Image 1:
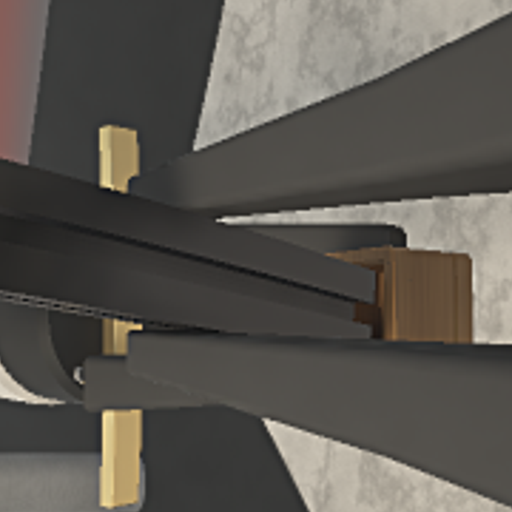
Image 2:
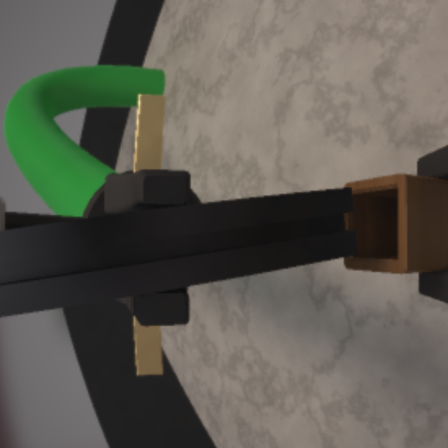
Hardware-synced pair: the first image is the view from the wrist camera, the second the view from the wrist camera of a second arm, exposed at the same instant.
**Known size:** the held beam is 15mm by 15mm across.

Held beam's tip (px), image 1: [339, 314]
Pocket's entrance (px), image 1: [350, 310]
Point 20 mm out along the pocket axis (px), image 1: [277, 310]
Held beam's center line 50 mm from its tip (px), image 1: [129, 263]
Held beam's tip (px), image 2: [337, 221]
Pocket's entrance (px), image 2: [371, 224]
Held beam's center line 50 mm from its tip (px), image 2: [116, 253]
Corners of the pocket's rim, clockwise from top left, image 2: [350, 193], [395, 187], [395, 259], [350, 257]
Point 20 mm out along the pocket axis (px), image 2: [300, 222]
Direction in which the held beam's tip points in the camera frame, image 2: [0.89, -0.14, 0.43]
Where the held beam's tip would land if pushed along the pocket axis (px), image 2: [361, 221]
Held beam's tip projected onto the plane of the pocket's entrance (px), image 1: [364, 313]
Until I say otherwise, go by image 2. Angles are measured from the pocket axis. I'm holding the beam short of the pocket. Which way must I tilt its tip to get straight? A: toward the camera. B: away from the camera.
B
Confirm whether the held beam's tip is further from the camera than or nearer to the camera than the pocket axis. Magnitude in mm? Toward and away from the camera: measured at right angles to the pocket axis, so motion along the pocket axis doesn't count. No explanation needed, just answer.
Further, 4 mm
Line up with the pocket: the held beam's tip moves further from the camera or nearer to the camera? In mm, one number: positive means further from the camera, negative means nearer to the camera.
-4
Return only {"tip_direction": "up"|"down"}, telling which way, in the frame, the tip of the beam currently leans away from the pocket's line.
{"tip_direction": "up"}
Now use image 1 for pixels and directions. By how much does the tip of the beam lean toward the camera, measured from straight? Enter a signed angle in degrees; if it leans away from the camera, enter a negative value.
-5.9°
